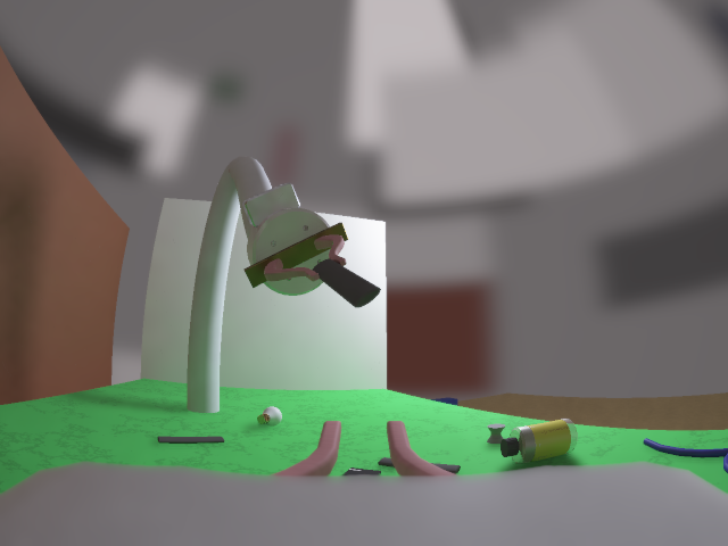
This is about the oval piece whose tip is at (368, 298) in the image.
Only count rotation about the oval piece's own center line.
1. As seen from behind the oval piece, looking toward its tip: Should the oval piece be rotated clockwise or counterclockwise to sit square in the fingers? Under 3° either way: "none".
Counterclockwise
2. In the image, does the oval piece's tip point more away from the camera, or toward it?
Toward
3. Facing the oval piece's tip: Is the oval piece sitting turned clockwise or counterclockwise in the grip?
Counterclockwise
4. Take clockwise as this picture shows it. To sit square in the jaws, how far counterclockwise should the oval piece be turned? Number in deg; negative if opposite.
-7
